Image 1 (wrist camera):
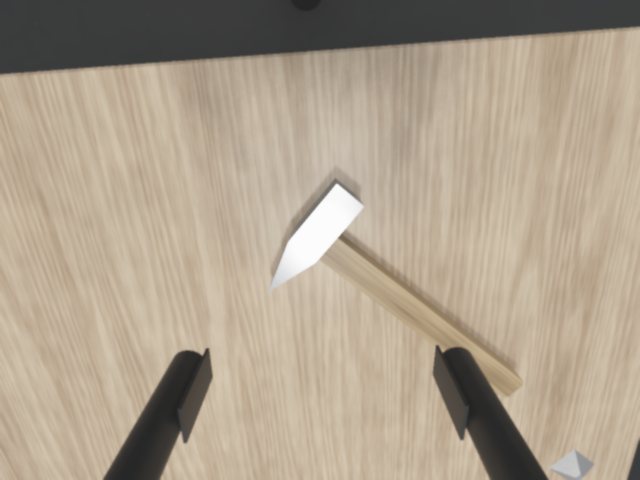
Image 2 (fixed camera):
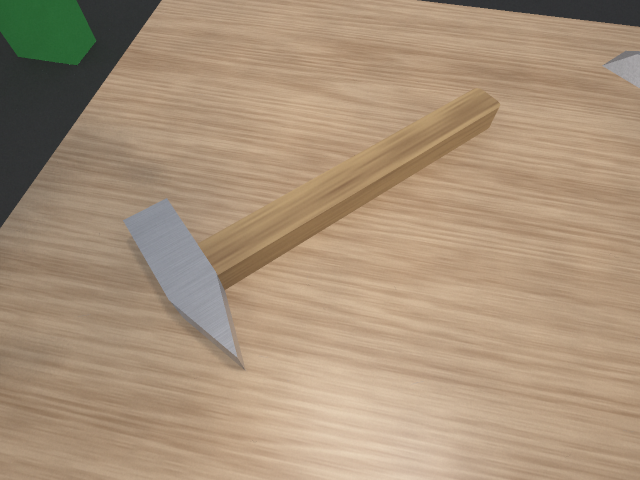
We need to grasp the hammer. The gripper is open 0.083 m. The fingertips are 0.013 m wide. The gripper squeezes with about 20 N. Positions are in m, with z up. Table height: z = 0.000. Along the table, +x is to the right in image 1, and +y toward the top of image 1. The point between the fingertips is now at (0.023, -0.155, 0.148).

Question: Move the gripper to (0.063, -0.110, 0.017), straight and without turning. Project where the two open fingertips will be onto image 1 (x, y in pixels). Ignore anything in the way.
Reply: (317, 178) and (442, 176)

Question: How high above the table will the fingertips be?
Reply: 0.017 m

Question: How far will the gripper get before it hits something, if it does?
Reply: All the way
